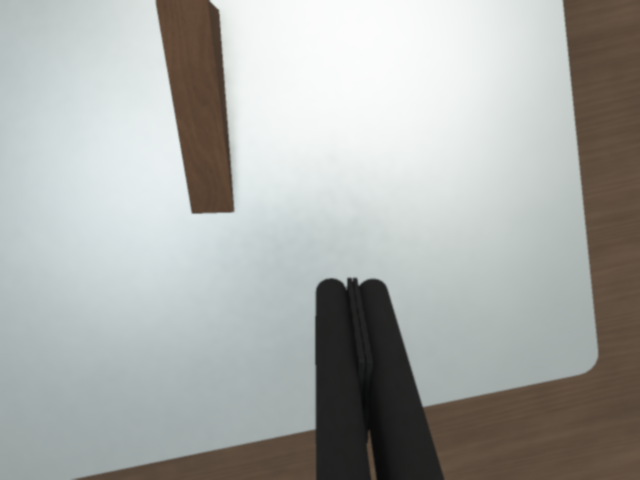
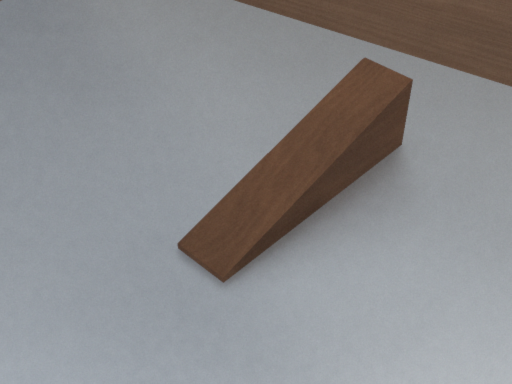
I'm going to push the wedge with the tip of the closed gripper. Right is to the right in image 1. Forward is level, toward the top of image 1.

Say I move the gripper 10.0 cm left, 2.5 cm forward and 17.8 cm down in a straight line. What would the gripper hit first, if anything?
Nothing
